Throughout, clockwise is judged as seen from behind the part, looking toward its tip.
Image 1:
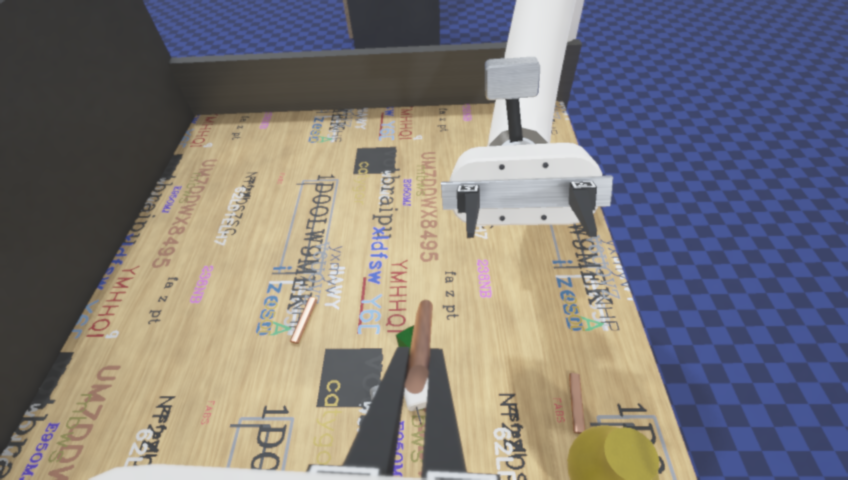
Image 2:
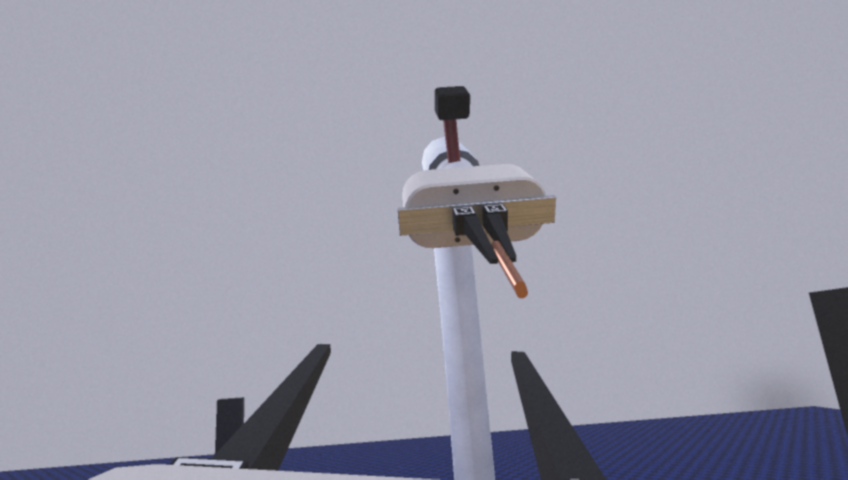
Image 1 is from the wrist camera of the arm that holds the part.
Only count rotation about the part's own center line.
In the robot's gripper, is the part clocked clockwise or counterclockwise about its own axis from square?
Clockwise
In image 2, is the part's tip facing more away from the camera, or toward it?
Toward
